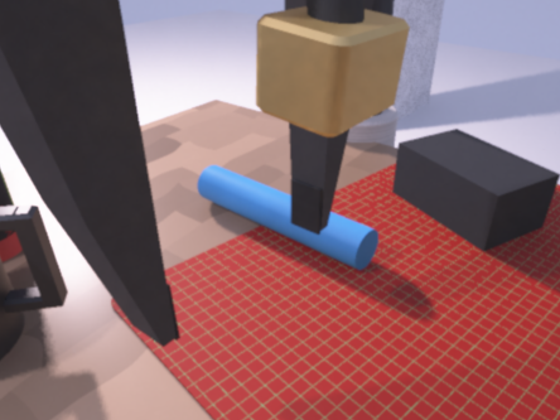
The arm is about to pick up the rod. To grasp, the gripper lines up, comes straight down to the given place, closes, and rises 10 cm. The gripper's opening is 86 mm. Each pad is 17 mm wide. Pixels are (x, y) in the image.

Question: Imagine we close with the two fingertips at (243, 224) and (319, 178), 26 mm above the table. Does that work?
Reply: No
